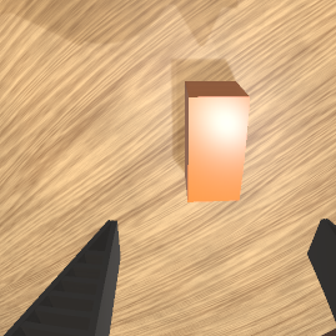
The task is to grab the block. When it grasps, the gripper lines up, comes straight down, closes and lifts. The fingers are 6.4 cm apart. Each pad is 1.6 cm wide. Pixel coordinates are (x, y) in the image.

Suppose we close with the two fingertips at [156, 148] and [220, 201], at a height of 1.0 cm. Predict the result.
It slips out of the fingers as they lift.
